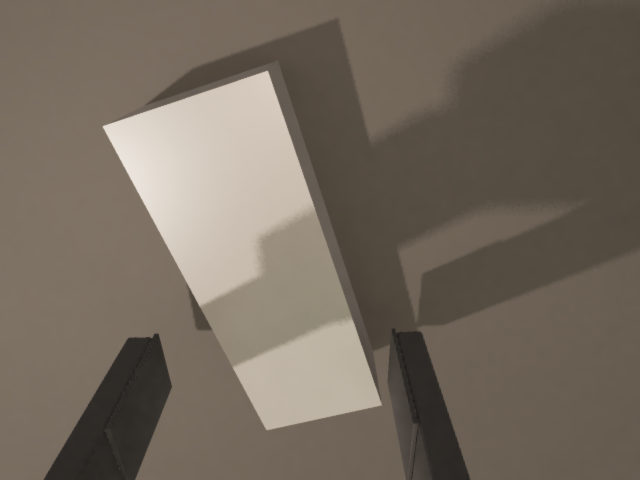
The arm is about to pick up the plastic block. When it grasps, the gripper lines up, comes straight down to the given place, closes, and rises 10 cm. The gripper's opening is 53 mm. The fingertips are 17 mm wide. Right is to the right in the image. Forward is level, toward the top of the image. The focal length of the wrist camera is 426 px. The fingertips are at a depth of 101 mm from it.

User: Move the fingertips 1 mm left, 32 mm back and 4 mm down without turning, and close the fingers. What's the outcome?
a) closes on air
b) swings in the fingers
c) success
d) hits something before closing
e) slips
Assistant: a
